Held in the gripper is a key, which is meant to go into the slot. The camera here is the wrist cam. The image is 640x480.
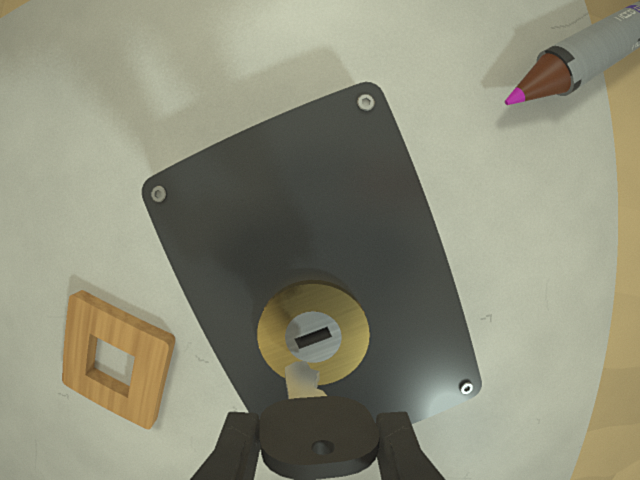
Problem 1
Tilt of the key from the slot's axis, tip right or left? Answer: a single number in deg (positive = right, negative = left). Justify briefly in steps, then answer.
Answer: Tip at (301, 365)
30 mm back along its center line: (318, 437)
If it were straight, that would be at (294, 442)
The difference has a component of 23.7 px right
At about 5.58 px/mm, that's 23.7 / 5.58 = 4.2 mm
Its rear end leans asin(4.2 / 30) = 8° that way, so its tip points left
=> -8
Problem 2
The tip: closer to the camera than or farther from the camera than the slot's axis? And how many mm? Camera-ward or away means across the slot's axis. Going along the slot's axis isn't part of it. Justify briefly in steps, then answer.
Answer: Tip at (301, 365), slot at (313, 337)
Gap along the axis ≈ 4.0 mm
Pushed straight in, it lands at (301, 358)
Its miss has a component of 21.4 px farther from the camera
Scale that way ≈ 3.4 px/mm
Offset = 21.4 / 3.4 = 6.3 mm
=> farther, 6.3 mm
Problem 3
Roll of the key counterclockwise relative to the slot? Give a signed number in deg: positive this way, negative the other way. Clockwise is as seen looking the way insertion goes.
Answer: -23
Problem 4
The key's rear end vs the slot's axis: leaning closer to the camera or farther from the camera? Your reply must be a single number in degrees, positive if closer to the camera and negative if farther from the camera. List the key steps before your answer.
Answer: Tip at (301, 365)
30 mm back along its center line: (318, 437)
If it were straight, that would be at (294, 442)
The difference has a component of 5.2 px closer to the camera
At about 4.02 px/mm, that's 5.2 / 4.02 = 1.3 mm
Its rear end leans asin(1.3 / 30) = 2° that way, so its tip points farther from the camera
=> 2
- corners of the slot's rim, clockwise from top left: (294, 338), (327, 326), (332, 336), (299, 349)
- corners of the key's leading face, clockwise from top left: (296, 361), (306, 360), (306, 369), (296, 370)
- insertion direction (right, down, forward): [0.00, -0.15, 0.99]
